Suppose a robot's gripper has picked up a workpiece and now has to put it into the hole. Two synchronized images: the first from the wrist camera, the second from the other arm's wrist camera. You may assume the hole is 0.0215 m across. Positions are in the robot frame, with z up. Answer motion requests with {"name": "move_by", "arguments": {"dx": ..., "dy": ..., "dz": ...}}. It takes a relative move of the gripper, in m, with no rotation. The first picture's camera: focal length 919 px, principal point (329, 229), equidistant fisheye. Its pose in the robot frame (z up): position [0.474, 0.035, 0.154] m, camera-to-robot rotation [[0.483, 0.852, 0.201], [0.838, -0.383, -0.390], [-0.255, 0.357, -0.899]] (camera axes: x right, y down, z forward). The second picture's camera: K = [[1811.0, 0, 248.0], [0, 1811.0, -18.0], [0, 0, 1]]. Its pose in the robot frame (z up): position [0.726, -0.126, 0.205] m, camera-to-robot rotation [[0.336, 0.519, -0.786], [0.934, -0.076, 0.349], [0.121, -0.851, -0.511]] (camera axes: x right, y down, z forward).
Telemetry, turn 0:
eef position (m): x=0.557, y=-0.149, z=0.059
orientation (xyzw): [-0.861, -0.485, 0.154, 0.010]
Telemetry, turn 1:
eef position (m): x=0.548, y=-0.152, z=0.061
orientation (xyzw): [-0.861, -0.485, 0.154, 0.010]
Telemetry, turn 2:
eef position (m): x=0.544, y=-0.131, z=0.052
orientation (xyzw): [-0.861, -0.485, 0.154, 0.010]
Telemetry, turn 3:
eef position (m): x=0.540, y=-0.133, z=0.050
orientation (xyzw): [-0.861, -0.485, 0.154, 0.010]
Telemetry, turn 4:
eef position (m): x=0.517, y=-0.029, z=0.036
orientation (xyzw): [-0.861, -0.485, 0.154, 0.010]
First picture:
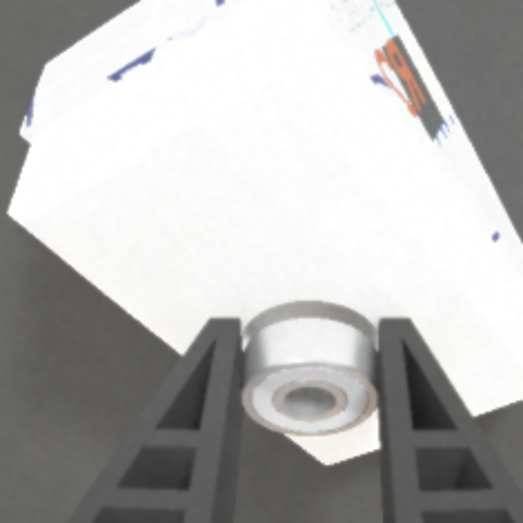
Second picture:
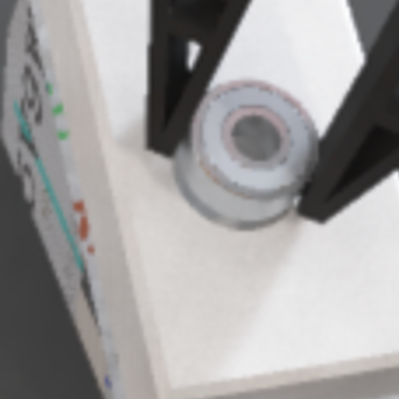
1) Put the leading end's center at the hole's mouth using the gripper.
{"name": "move_by", "arguments": {"dx": -0.001, "dy": 0.000, "dz": -0.003}}
